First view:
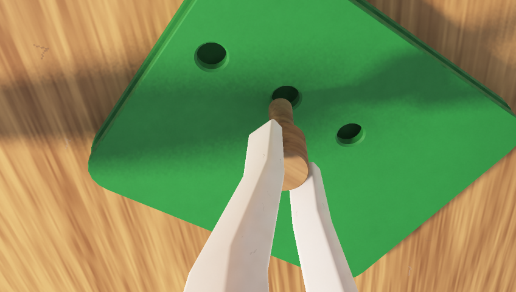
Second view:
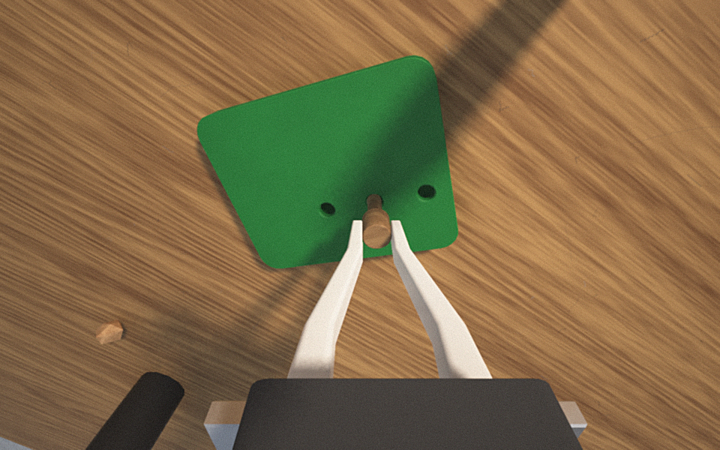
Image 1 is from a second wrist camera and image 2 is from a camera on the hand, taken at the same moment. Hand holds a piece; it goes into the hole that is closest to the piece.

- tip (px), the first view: (280, 108)
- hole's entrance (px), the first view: (285, 98)
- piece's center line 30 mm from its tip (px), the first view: (283, 158)
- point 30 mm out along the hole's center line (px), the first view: (299, 156)
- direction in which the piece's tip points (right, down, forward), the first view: [0.00, -0.54, 0.84]
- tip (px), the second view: (374, 200)
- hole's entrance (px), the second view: (374, 202)
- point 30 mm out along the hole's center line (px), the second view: (367, 230)
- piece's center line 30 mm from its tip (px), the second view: (376, 229)
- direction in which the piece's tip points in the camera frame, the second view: [0.00, -0.54, 0.84]
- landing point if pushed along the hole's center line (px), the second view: (374, 197)
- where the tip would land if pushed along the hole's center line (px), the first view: (279, 103)
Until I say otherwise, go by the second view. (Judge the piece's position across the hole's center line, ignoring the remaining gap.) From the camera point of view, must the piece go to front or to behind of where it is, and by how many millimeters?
To behind, 3 mm
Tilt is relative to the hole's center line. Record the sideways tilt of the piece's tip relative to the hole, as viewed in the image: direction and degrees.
Left, 9°
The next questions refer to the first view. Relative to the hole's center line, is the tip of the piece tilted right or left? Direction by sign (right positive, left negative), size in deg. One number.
4
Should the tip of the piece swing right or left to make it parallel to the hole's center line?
left
